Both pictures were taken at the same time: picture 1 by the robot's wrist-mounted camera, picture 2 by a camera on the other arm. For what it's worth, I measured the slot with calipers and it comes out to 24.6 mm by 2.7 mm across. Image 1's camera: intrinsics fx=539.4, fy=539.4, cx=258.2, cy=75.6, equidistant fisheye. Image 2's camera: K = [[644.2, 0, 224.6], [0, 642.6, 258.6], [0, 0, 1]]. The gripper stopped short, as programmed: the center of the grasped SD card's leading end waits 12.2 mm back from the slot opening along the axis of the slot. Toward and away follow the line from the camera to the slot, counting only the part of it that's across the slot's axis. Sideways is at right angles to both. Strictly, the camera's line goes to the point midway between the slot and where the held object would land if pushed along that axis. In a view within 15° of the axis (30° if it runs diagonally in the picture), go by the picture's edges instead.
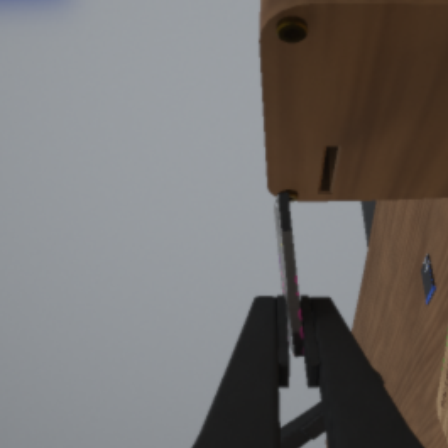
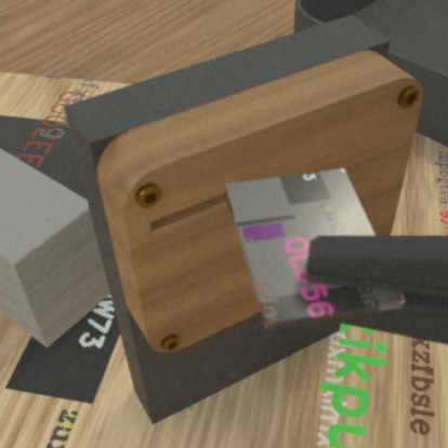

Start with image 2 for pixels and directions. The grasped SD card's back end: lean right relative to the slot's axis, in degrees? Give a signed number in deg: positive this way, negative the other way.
-17.7
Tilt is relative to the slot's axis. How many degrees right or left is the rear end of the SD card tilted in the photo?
17.7° left.
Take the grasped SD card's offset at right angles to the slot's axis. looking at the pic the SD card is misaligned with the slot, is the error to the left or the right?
to the right
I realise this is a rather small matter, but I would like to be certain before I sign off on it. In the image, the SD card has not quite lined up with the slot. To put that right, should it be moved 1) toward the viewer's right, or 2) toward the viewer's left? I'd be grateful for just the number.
2
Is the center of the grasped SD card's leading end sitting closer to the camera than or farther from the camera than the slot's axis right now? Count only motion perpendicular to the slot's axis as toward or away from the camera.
Closer
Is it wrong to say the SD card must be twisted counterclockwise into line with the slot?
No
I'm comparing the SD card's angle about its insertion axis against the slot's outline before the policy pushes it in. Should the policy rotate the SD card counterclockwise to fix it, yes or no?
Yes.
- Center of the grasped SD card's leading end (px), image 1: (280, 199)
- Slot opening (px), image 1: (328, 172)
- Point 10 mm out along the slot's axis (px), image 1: (330, 210)
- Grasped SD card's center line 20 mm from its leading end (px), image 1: (289, 292)
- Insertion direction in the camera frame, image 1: [0.02, -0.80, 0.60]
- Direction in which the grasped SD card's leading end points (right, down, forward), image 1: [-0.09, -0.94, 0.34]
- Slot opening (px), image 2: (205, 207)
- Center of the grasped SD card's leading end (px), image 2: (284, 179)
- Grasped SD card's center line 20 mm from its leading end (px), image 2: (315, 259)
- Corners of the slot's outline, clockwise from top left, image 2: (152, 223), (255, 183), (254, 192), (154, 233)
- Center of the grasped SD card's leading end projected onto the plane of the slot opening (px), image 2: (252, 146)
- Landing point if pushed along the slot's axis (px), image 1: (280, 149)
